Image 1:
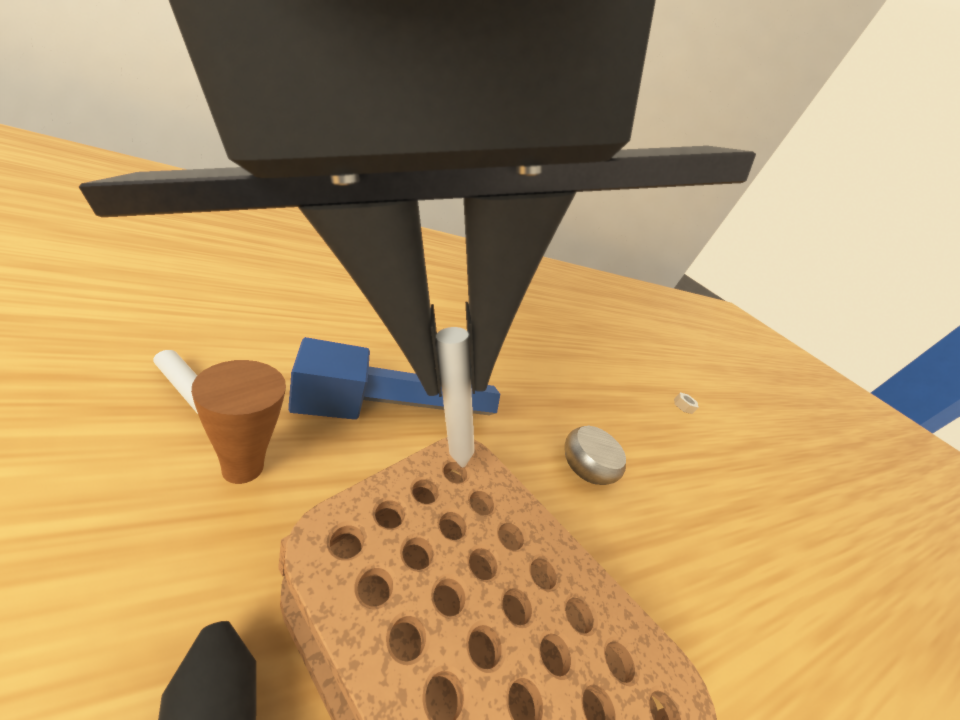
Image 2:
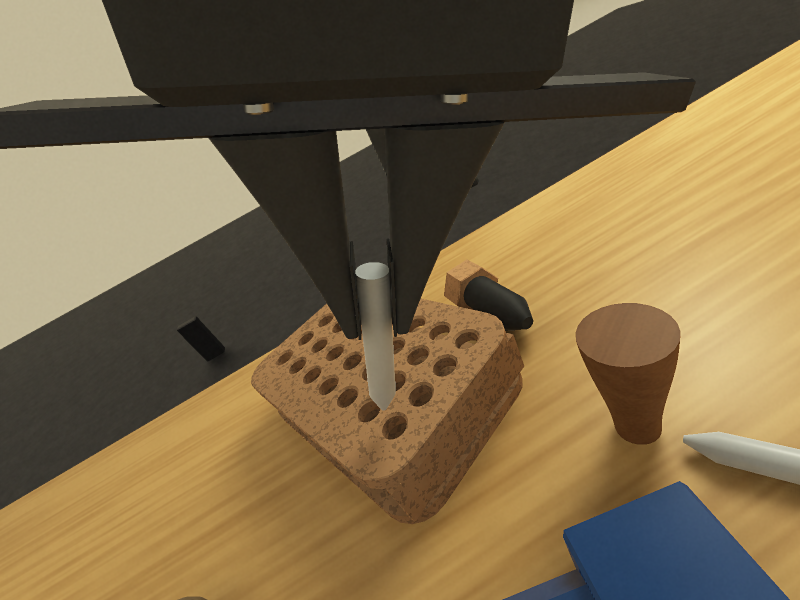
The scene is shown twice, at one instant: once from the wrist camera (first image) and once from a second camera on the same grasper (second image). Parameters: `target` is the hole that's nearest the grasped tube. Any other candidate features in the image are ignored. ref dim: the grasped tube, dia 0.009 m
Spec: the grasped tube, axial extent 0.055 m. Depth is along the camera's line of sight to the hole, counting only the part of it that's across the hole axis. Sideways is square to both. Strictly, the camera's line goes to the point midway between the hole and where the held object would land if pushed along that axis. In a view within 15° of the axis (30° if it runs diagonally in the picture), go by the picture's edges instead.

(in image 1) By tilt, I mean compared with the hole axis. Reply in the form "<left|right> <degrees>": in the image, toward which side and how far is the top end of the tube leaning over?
left 21

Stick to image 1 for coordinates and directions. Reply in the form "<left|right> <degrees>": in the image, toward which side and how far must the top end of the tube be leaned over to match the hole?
right 21

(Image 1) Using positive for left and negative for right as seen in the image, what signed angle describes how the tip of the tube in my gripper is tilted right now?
-21°

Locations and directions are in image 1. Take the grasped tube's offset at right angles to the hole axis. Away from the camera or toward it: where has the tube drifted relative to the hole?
Toward it

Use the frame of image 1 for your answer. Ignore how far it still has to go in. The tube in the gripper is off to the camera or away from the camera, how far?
To the camera, 2.2 mm.

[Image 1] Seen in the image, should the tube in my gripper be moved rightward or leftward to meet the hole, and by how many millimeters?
Leftward, 1.2 mm
